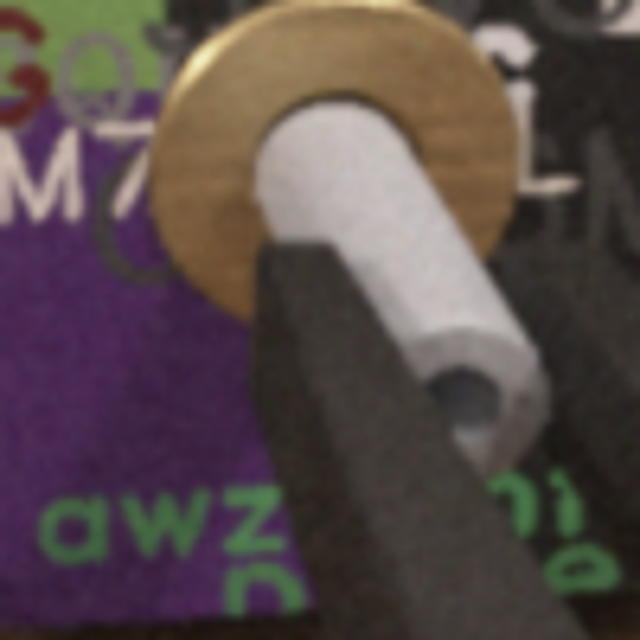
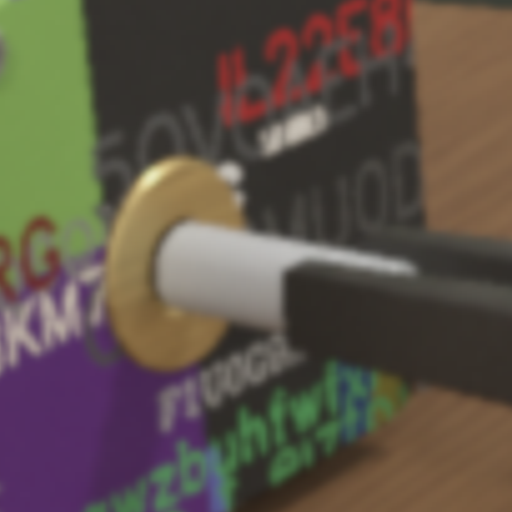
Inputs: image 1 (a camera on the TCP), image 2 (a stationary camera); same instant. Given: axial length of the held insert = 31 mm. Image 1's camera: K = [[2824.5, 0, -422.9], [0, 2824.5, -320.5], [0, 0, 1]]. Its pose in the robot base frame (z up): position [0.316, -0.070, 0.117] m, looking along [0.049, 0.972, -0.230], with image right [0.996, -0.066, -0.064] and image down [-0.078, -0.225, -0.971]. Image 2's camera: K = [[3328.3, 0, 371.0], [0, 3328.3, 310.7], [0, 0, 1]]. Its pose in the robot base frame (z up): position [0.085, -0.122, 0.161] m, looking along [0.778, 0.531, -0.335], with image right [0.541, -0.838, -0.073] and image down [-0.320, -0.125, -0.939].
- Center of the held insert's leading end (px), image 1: x=332, y=176
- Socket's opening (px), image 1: x=337, y=171
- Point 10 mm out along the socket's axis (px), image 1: x=378, y=235
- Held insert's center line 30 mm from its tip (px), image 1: x=452, y=395
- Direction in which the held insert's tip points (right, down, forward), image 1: [0.04, -0.23, 0.97]
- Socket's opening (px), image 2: x=180, y=266
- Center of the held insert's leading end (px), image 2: x=186, y=267
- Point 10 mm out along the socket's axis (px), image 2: x=248, y=278
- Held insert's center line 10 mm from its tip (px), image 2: x=252, y=280
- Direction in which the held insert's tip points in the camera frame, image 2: [-0.78, -0.16, 0.61]
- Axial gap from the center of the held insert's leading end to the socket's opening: 1.5 mm
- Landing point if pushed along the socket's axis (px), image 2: x=176, y=265
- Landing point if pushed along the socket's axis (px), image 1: x=326, y=166
